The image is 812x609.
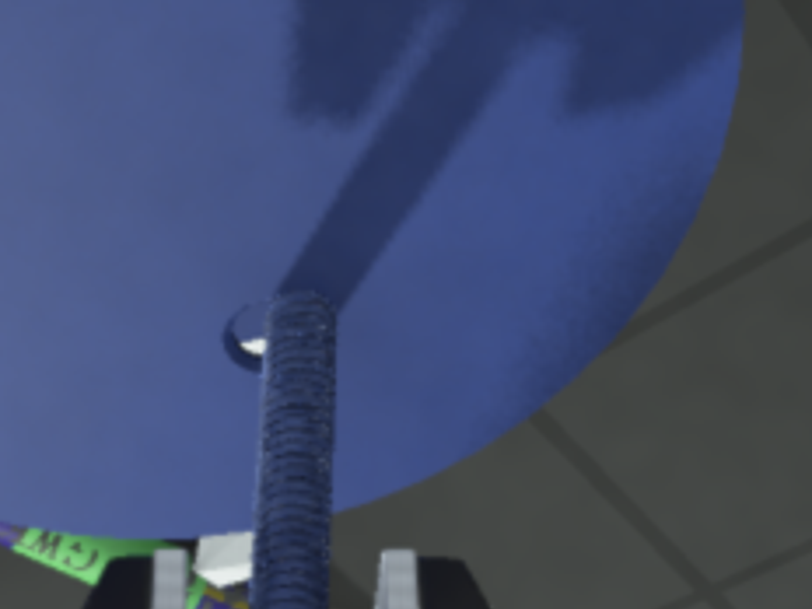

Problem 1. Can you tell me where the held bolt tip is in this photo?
(301, 315)

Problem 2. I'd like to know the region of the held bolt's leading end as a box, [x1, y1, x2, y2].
[266, 288, 336, 341]

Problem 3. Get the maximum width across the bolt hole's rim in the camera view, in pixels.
76

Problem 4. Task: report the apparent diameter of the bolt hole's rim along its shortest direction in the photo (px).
59

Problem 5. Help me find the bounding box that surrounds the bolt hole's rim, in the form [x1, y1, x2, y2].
[232, 307, 308, 366]

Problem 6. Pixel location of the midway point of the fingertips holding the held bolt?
(281, 593)

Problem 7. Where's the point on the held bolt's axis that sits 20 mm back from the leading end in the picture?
(293, 493)

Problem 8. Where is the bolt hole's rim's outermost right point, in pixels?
(308, 335)

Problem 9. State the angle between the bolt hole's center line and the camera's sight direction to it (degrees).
40.3

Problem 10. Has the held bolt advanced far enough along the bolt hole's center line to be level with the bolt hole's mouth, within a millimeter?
yes

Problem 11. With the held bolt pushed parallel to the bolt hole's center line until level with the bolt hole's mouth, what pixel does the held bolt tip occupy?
(301, 312)

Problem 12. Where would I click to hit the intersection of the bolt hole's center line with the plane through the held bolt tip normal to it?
(270, 340)

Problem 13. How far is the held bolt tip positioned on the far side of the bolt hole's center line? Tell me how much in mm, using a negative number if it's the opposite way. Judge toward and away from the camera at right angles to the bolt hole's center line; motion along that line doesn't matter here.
-2.5

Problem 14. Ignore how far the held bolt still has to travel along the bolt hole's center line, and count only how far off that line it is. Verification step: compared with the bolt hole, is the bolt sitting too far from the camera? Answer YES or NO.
NO

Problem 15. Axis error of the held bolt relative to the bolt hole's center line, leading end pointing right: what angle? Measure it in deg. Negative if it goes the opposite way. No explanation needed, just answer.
+2.5

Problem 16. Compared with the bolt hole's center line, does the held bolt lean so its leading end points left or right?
right

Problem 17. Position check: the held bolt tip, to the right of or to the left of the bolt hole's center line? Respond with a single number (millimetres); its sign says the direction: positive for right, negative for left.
+2.6

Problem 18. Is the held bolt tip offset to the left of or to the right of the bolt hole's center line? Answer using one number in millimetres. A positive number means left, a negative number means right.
-2.6

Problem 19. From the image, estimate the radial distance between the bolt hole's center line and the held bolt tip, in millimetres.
3.6
